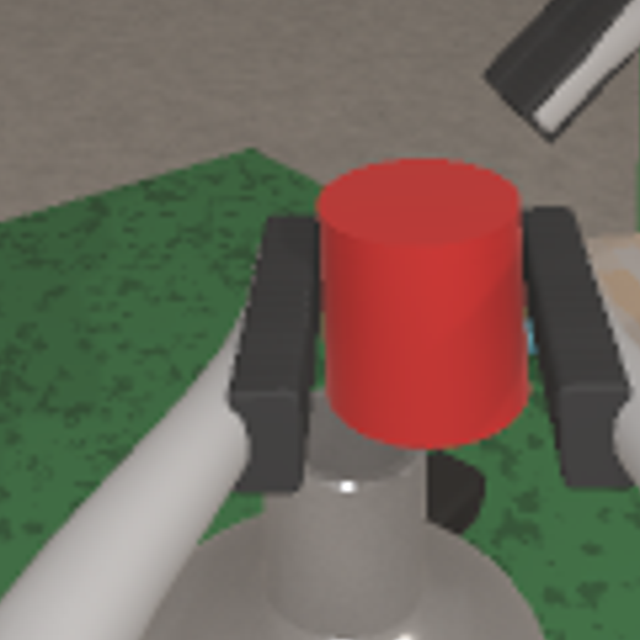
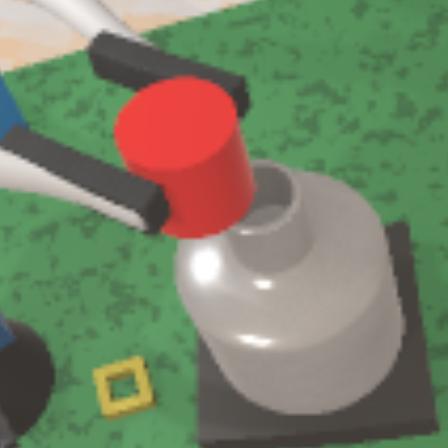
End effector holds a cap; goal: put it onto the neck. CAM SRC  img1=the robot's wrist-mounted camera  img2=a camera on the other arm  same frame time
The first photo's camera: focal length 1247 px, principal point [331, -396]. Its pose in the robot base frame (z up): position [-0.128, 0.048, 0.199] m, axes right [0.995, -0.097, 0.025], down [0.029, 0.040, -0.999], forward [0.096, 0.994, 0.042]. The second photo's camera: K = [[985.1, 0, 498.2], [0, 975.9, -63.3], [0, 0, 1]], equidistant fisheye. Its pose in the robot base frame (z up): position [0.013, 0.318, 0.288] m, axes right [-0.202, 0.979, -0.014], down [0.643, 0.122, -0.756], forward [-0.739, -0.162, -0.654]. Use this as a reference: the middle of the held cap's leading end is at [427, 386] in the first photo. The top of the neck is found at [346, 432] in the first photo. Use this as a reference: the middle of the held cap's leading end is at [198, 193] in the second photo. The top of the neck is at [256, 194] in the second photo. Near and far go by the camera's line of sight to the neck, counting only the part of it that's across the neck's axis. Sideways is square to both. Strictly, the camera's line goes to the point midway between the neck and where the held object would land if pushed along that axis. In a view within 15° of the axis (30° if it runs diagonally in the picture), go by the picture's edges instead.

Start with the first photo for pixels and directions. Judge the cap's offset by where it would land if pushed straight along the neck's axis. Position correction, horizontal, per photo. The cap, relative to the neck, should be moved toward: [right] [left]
Left
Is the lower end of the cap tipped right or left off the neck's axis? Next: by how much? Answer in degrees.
4° right
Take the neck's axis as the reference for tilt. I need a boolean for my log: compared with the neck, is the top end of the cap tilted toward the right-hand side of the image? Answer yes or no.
no
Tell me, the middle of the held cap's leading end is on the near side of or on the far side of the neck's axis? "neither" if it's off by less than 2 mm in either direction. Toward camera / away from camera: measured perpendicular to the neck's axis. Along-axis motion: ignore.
near side
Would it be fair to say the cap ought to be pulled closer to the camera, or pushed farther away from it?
pushed
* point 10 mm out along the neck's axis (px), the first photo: [348, 361]
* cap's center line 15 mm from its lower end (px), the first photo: [421, 275]
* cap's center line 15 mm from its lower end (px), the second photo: [184, 152]
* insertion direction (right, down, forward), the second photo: [0.01, 0.76, 0.65]
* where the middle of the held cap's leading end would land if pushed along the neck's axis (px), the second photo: [209, 218]
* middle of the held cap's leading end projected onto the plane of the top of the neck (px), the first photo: [425, 471]
